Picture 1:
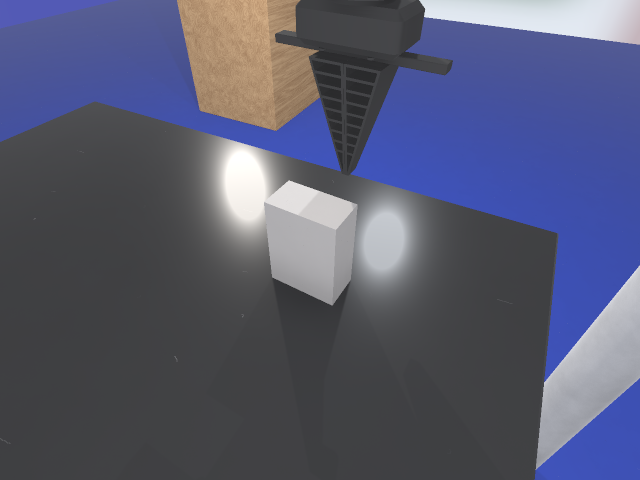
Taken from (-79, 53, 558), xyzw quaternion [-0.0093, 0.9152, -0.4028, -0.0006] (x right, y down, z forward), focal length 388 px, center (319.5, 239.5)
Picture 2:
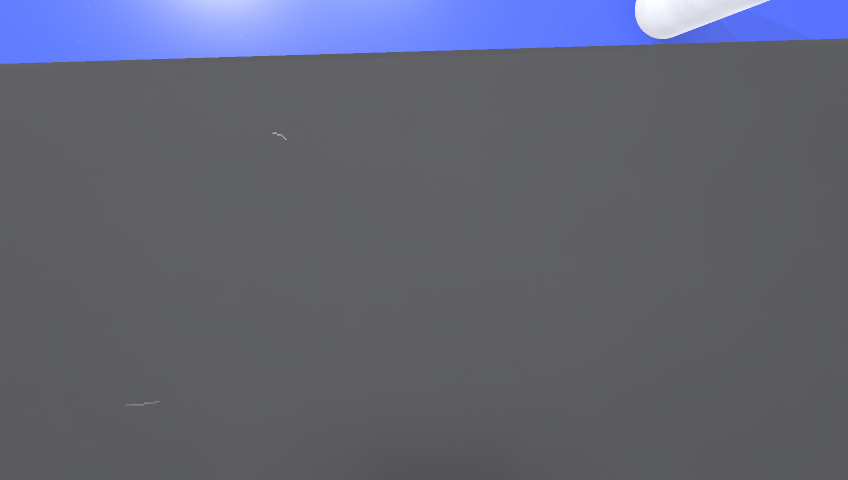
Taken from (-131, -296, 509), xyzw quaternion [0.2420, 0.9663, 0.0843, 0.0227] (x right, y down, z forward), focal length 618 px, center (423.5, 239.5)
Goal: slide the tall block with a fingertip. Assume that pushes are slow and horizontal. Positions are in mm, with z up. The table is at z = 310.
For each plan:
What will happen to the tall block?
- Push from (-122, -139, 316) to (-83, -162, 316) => It slides along with almost no turn.
